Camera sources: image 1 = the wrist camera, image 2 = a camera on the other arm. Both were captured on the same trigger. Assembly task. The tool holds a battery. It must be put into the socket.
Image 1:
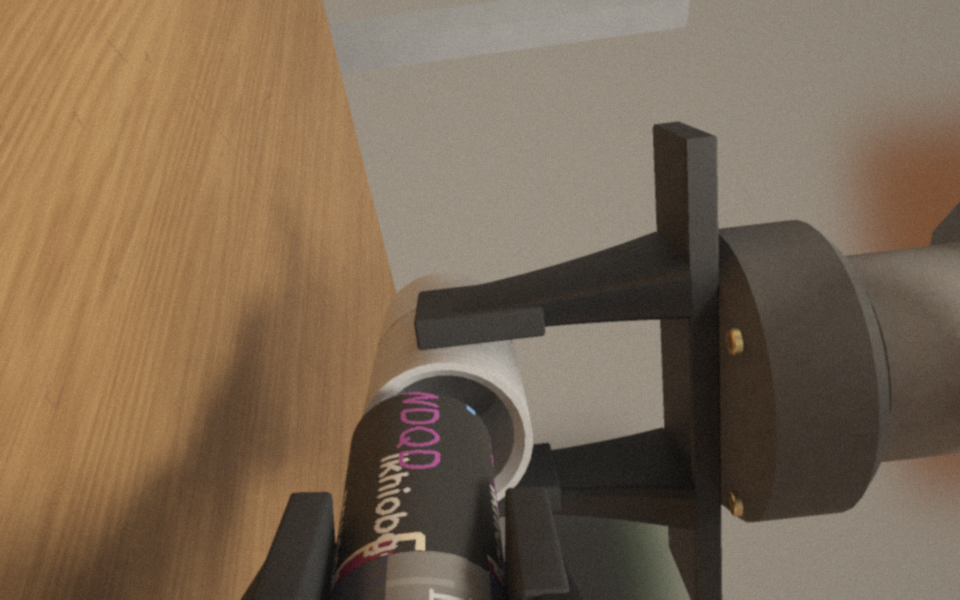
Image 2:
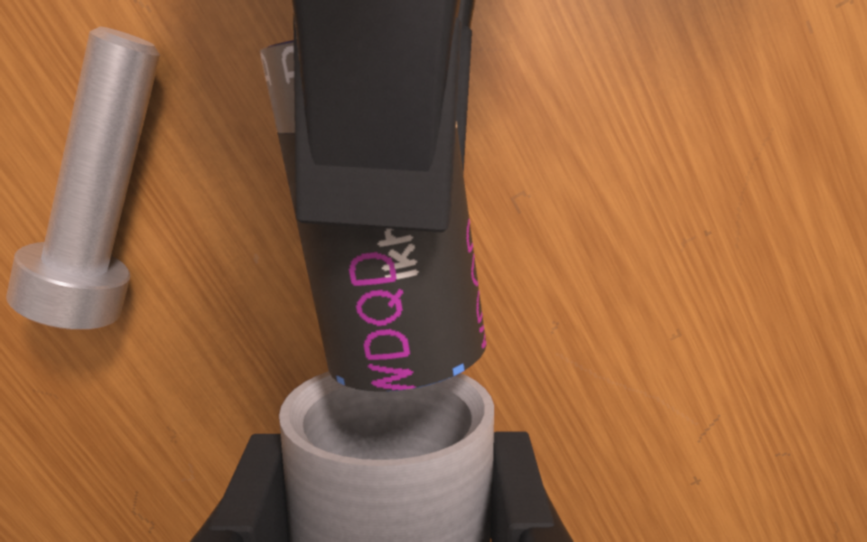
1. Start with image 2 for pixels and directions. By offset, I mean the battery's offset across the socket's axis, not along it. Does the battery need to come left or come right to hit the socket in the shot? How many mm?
Left, 3 mm
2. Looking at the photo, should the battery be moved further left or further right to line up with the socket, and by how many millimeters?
Further left, 3 mm
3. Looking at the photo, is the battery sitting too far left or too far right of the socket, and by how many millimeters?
Too far right, 3 mm
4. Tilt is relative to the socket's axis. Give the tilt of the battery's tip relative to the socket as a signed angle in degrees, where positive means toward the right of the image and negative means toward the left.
+8.2°
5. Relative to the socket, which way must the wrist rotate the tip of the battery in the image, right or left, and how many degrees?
Left, 8.2 degrees
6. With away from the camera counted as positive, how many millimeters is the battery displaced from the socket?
4 mm
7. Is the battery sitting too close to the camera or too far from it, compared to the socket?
Too far
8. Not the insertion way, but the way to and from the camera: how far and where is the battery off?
4 mm too far from the camera
